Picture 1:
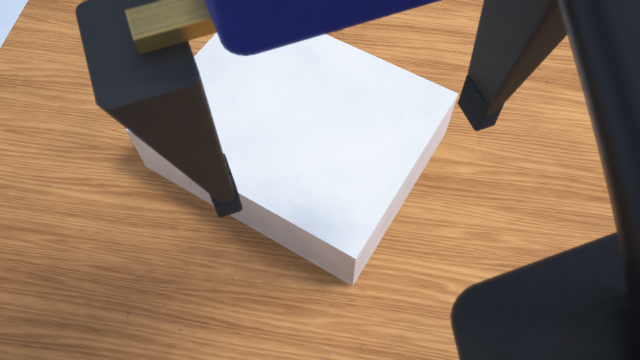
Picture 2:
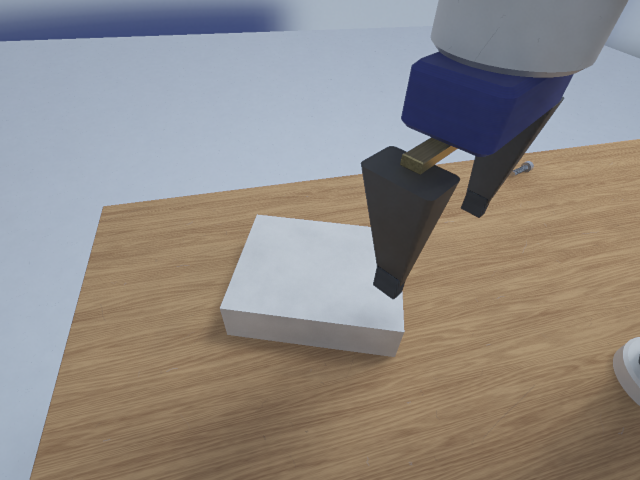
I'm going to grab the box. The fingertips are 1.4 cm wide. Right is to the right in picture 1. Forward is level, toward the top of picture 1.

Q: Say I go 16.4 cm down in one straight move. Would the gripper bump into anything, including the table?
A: No.
